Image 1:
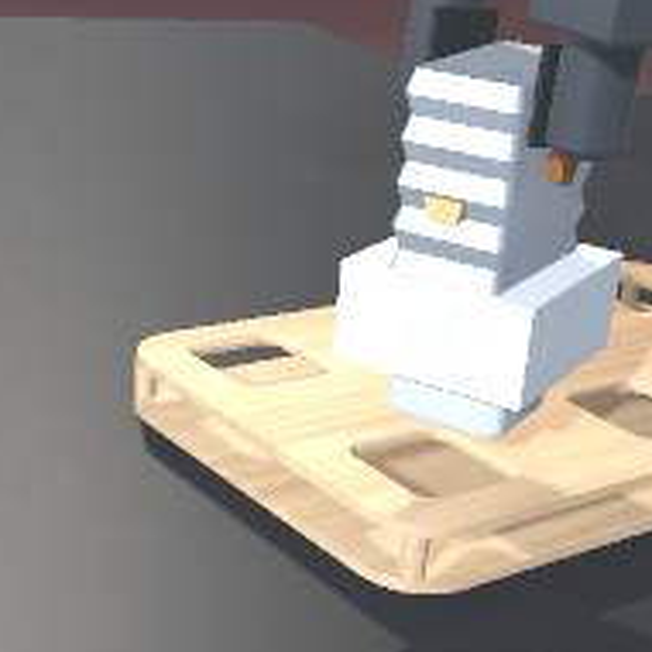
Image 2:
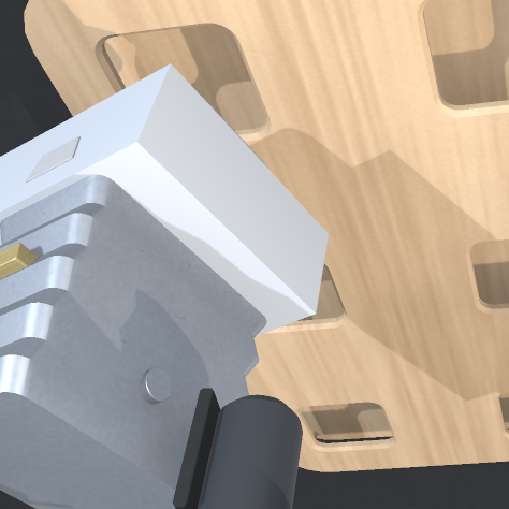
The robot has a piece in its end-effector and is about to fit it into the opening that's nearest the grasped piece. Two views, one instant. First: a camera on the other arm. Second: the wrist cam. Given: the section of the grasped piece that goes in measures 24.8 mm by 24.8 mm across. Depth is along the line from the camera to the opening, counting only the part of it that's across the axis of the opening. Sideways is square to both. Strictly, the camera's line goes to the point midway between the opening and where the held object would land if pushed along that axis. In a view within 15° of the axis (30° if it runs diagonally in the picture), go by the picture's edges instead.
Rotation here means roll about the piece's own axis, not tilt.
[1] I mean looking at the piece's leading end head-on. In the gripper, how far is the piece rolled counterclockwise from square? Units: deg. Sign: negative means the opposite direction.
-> -30
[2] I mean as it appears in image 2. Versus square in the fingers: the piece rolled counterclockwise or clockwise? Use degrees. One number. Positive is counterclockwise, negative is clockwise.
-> +30
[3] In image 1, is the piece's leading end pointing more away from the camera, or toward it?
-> away
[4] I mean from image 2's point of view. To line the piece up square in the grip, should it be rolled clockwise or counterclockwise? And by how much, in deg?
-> 30° clockwise
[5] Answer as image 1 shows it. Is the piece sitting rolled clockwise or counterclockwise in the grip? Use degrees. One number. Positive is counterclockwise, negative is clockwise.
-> +30
